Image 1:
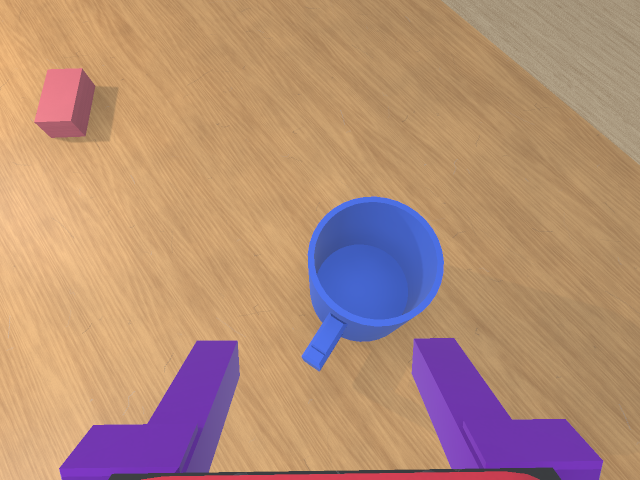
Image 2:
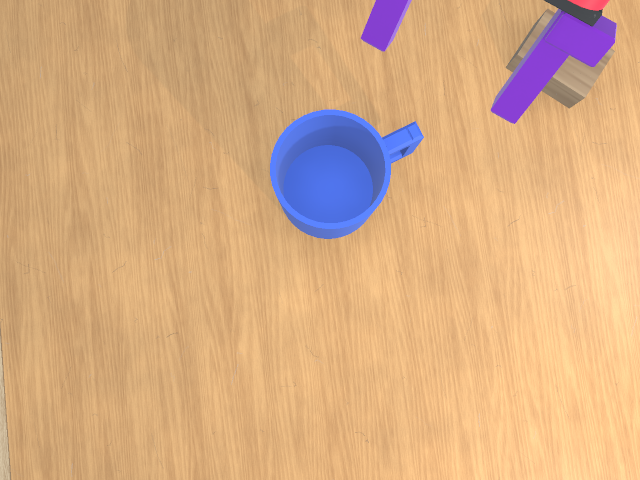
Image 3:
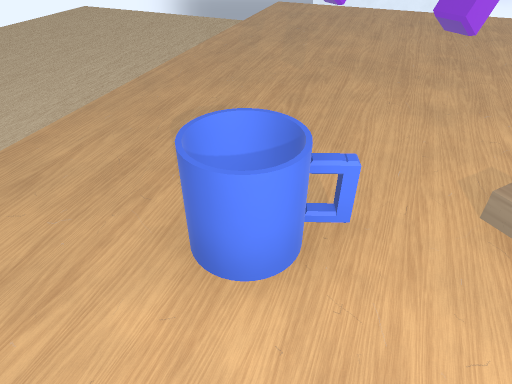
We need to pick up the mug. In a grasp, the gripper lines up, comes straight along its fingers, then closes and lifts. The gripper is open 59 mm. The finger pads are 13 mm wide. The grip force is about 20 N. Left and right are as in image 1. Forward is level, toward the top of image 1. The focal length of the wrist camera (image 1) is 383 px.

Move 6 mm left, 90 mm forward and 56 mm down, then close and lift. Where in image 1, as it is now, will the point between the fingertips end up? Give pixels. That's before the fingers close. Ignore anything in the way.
(312, 195)

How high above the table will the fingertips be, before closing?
81 mm

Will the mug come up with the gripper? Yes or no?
No
